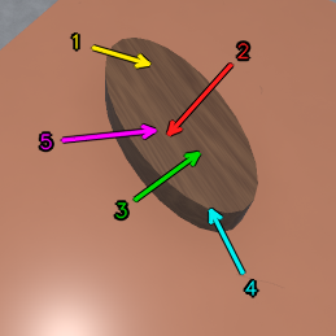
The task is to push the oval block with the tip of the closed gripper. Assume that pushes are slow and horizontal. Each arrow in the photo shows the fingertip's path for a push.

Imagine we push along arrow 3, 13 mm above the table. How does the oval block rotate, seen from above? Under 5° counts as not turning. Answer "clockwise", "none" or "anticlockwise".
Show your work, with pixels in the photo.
The push goes from (135, 199) to (197, 153).
In the photo, it goes mostly right.
The center of mass is at (172, 127).
The push's line passes below the center of mass.
Pushing right, below the center of mass, turns it counterclockwise.
Answer: anticlockwise
